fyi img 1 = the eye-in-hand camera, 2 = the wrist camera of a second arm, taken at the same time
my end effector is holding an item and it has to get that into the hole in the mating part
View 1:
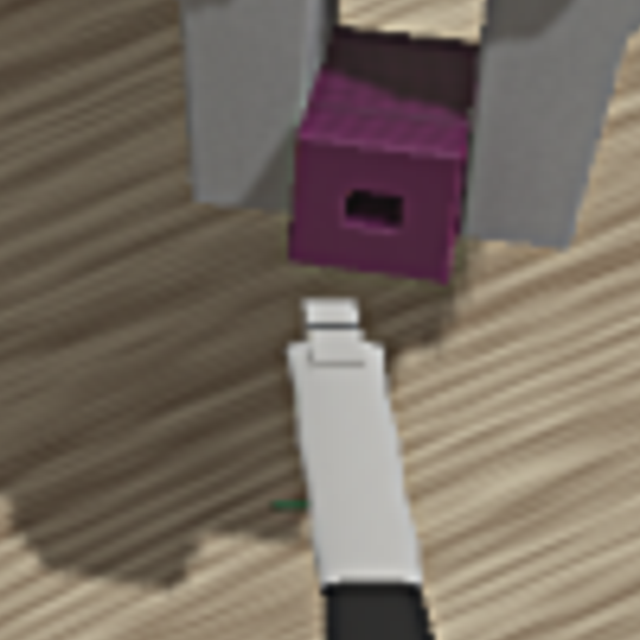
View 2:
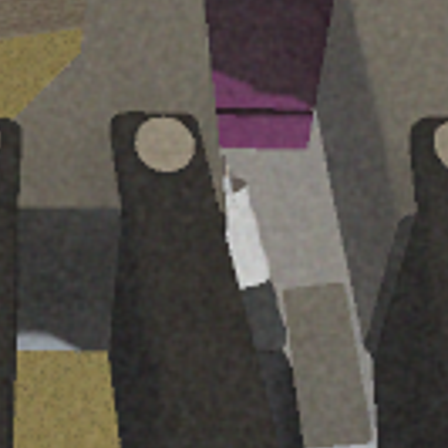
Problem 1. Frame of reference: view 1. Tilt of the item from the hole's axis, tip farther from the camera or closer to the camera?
Closer
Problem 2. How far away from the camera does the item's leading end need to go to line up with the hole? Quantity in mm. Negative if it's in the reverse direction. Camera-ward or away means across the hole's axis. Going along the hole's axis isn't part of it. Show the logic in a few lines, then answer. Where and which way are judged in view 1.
View 1: tip at (328, 312), hole at (372, 211)
View 2: tip at (210, 168), hole at (236, 101)
Let g be the gap along the axis, d the offset away from view 1's camera, and s the offset to the right in view 1
s ≈ -1.2 mm
In view 1 it looks 8.2 mm out along the axis: 0.47 g + 0.88 d + 0.01 s = 8.2
In view 2 it looks 7.4 mm out along the axis: 0.63 g - 0.72 d - 0.29 s = 7.4
Solving: g = 13.6 mm, d = 2.1 mm
=> -2.1
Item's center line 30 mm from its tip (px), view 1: (374, 604)
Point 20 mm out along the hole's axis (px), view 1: (339, 336)
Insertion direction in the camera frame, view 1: [0.22, -0.45, 0.87]
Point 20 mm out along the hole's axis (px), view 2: (221, 219)
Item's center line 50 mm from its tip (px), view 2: (264, 346)
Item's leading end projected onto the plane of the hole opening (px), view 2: (220, 86)
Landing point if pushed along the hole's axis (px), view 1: (351, 229)
